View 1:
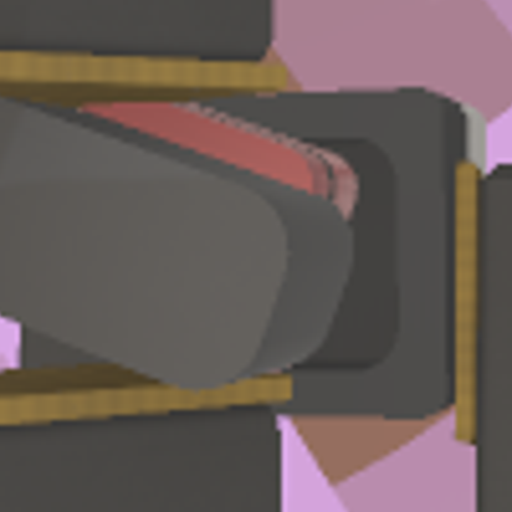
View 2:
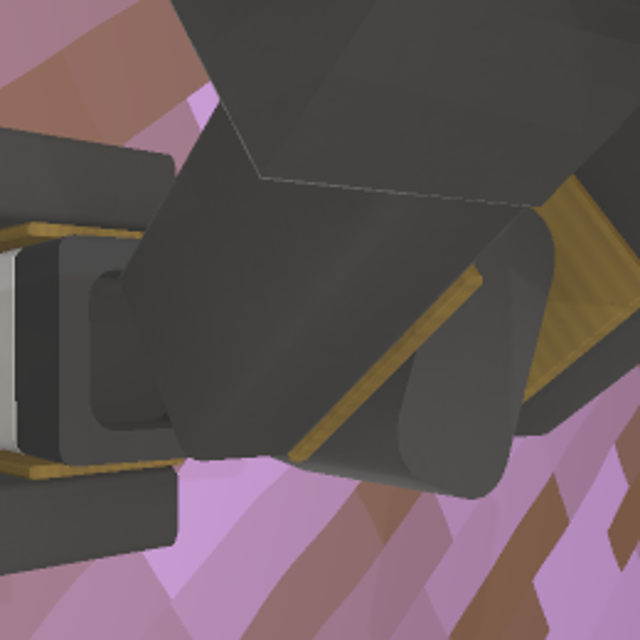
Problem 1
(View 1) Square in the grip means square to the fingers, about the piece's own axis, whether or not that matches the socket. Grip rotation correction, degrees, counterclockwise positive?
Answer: +21°
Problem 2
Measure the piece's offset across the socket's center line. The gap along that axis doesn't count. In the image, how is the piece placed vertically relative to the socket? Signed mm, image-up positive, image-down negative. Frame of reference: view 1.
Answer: +1.9 mm
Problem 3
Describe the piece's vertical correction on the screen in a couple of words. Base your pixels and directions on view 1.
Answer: Move it down
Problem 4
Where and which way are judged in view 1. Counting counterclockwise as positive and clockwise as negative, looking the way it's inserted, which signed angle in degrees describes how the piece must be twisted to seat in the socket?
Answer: 21°
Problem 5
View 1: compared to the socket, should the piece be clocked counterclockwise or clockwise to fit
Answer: counterclockwise
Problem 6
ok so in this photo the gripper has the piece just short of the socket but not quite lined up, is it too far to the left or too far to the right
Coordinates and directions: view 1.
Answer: too far to the left
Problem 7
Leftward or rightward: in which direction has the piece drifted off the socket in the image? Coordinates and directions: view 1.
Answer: Leftward
